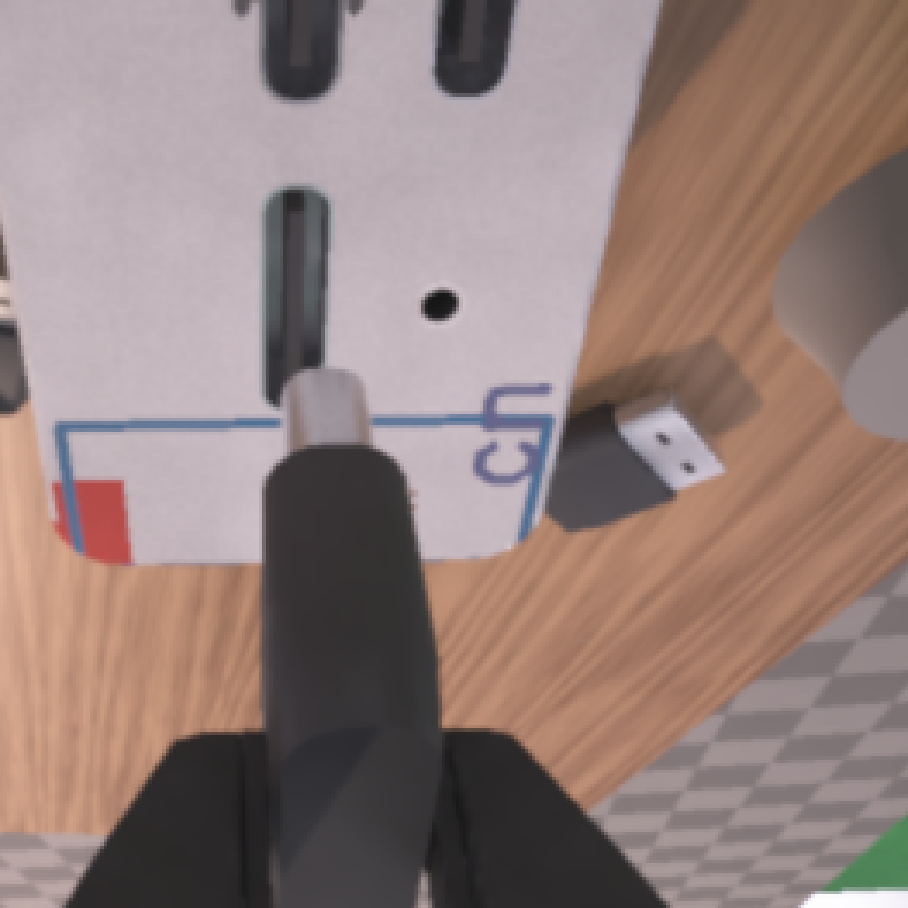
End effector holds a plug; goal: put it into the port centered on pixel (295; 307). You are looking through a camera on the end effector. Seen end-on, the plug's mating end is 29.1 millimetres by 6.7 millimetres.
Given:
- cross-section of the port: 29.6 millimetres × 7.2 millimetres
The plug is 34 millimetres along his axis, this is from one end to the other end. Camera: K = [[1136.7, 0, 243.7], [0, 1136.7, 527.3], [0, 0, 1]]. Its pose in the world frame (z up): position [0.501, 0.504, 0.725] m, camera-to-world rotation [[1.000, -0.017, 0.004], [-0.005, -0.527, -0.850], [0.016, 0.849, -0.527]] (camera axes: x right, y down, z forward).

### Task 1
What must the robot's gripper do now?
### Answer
Shift the plug 0.6 mm left and 6.0 mm to the far side. Then slide it straight in.
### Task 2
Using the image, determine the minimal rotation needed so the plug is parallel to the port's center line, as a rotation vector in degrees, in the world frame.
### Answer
[0, 0, 0]
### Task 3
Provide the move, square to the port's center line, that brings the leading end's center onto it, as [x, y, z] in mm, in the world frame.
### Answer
[0.0, -5.9, 1.6]
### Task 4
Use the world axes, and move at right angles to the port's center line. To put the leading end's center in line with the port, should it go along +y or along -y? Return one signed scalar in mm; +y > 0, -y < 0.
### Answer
-5.9
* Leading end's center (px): (318, 506)
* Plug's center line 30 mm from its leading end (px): (346, 811)
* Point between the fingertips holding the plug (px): (340, 750)
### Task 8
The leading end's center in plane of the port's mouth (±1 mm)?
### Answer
No
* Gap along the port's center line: 40.9 mm
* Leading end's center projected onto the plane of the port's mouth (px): (295, 260)
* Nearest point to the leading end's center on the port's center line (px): (316, 557)
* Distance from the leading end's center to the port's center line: 6.1 mm
